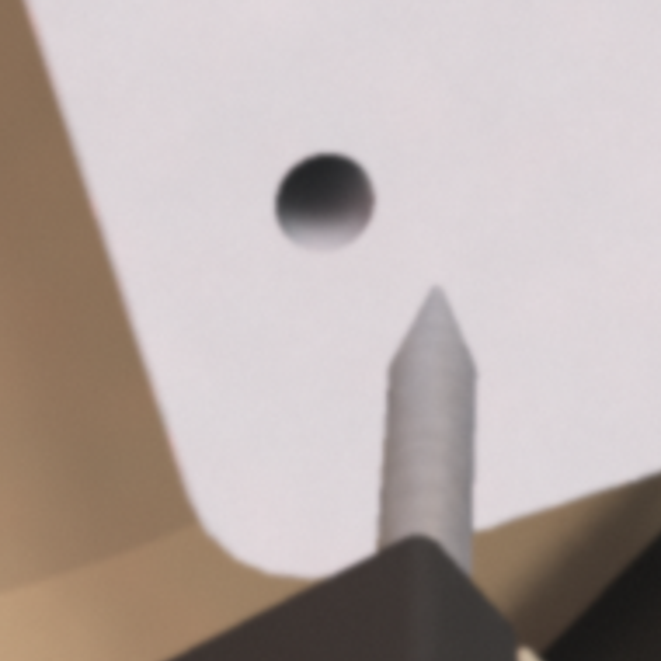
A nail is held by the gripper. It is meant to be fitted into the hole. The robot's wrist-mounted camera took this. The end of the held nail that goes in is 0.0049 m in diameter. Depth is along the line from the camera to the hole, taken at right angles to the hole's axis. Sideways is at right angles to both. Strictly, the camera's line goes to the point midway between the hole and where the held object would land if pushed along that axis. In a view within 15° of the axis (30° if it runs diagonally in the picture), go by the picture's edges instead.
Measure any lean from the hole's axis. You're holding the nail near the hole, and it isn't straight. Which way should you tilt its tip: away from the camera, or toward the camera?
away

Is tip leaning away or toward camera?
toward

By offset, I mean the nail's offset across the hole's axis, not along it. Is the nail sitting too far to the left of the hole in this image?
No

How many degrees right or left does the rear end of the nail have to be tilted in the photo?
20° right.

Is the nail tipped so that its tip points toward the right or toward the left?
Its tip points toward the right.

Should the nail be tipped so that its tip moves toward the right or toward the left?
Its tip should move toward the left.
